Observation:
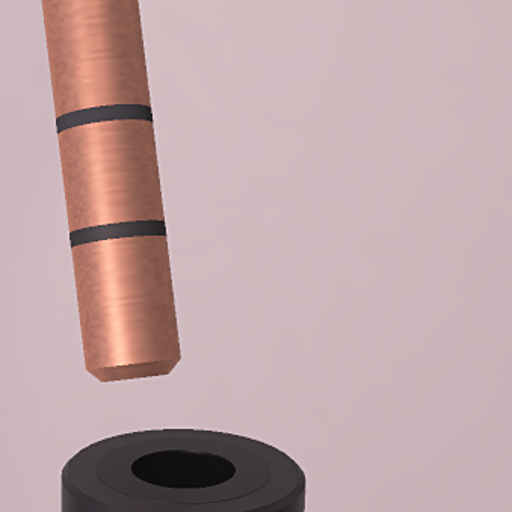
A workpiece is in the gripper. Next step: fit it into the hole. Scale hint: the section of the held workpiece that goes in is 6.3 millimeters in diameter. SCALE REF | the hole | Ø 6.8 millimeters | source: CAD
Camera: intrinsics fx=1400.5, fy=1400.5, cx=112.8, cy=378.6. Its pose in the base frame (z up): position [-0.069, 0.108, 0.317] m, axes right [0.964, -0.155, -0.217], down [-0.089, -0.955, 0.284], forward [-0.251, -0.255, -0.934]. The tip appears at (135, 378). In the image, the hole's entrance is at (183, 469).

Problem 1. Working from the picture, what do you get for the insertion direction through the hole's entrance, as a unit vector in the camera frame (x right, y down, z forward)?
[0.00, 0.95, 0.31]
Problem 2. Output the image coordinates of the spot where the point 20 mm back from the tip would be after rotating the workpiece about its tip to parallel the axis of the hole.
(137, 69)
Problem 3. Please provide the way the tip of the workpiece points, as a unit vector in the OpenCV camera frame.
[0.12, 0.99, 0.00]
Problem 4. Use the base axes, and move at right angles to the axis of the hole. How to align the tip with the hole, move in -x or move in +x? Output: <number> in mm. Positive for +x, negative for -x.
+4
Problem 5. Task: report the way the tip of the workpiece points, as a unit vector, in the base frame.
[0.03, -0.97, 0.25]
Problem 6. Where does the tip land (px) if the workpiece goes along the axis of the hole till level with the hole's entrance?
(134, 453)
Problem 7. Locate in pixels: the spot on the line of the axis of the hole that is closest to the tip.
(184, 392)
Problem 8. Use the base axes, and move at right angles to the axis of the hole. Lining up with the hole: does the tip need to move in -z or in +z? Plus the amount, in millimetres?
+z, 2 mm
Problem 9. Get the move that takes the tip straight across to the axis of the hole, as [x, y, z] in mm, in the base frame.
[3.6, -0.7, 2.1]
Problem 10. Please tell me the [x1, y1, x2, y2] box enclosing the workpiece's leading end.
[101, 374, 168, 382]
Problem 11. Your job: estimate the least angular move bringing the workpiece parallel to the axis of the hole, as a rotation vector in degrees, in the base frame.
[16, -2, -11]
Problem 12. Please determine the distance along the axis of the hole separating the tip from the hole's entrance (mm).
5 mm
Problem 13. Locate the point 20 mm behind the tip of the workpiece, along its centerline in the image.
(99, 77)
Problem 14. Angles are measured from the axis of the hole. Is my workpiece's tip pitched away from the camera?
No.
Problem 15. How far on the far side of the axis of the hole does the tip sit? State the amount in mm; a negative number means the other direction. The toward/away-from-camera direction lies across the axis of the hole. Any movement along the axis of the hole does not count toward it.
+3
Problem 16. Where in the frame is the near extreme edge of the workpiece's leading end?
(133, 378)
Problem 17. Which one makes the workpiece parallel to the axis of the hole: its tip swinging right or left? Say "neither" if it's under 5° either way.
left
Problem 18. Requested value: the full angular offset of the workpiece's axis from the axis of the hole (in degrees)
19°
